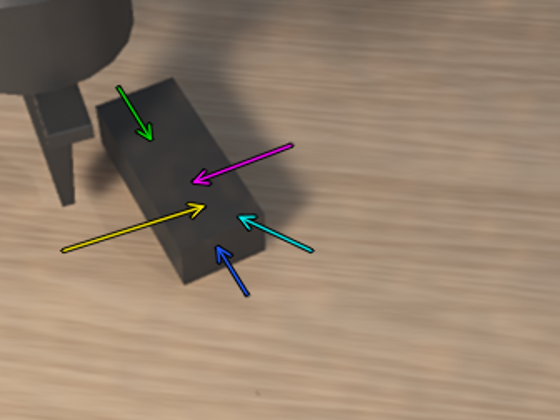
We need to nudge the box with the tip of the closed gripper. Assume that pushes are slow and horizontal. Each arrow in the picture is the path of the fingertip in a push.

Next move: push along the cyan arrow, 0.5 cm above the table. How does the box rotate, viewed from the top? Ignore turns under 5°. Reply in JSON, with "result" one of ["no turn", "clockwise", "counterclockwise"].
{"result": "clockwise"}
